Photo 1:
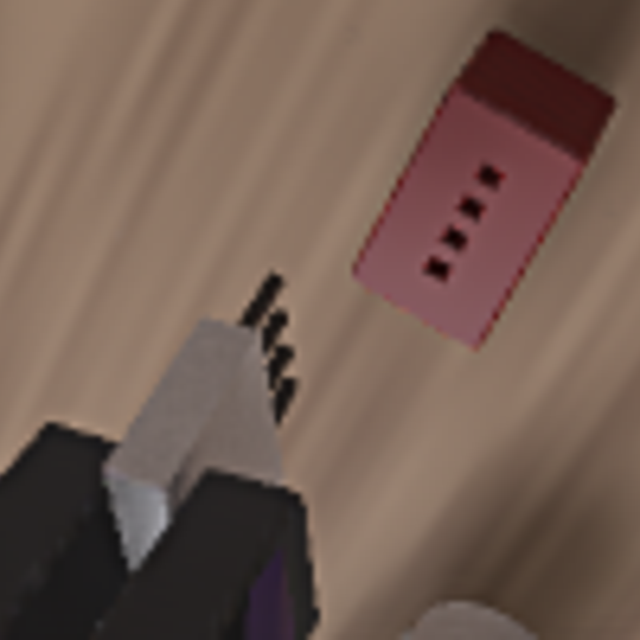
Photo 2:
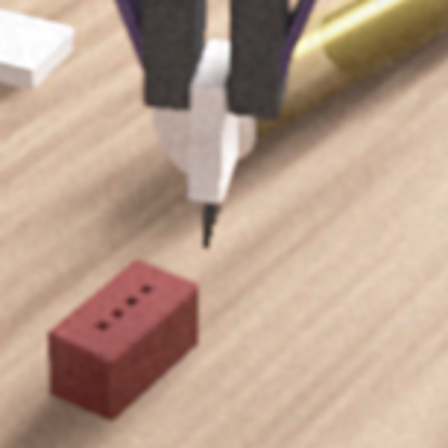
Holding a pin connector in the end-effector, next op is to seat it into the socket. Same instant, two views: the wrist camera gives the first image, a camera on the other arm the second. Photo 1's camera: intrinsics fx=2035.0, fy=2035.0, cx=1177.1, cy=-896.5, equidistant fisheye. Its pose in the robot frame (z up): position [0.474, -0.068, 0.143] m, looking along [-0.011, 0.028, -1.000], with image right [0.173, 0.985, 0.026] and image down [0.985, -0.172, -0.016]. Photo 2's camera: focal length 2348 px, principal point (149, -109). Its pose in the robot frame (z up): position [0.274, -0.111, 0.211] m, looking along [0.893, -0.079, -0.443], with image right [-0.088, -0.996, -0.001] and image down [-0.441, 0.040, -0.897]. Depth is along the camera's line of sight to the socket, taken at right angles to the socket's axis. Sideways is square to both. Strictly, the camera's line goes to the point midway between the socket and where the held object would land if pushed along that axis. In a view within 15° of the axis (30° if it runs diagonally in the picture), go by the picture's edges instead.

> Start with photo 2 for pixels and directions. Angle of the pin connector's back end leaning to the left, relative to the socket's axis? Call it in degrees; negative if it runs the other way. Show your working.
Tip at (211, 229)
20 mm back along its center line: (215, 102)
If it were straight, that would be at (213, 109)
The difference has a component of 2.3 px to the right
At about 7.22 px/mm, that's 2.3 / 7.22 = 0.3 mm
Its back end leans asin(0.3 / 20) = 1° that way, so its tip points to the left
Answer: -1
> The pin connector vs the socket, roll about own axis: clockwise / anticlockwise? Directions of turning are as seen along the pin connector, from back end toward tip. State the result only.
Anticlockwise
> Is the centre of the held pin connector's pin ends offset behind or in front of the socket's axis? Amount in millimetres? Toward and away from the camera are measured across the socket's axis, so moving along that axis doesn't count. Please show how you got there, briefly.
Photo 2: tip at (211, 229), socket at (124, 307)
Photo 1: tip at (284, 331), socket at (462, 223)
Let g be the gap along the axis, d the offset away from photo 2's camera, and s the offset to the right in photo 2
s ≈ 12.4 mm
In photo 2 it looks 10.7 mm out along the axis: 0.81 g + 0.59 d - 0.01 s = 10.7
In photo 1 it looks -7.1 mm across the axis (right is positive): 0.59 d - 0.81 s = -7.1
Solving: g = 9.7 mm, d = 5.0 mm
Answer: 5.0 mm behind
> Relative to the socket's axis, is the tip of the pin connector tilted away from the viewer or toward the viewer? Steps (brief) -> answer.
If it were straight, the pin connector would be seen about 56° from end-on
It's seen about 61° from end-on
Its back end leans 61 - 56 = 5° away from the viewer, so its tip points toward the viewer
Answer: Toward
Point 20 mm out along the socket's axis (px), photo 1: (379, 362)
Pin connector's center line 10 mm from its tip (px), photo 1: (236, 413)
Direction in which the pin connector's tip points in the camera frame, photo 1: [-0.02, -0.09, 1.00]
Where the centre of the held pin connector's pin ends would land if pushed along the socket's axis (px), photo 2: (210, 286)
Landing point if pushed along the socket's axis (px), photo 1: (327, 269)
